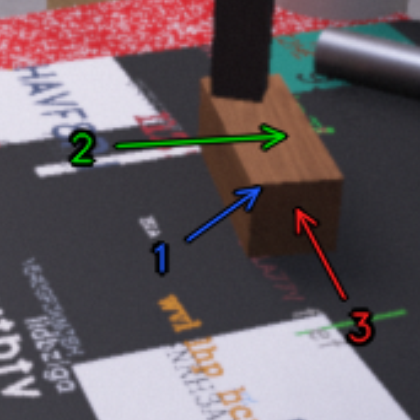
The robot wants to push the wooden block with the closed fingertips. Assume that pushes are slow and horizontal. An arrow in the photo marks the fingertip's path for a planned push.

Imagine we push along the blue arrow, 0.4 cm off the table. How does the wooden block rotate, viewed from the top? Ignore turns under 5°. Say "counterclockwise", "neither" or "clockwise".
counterclockwise
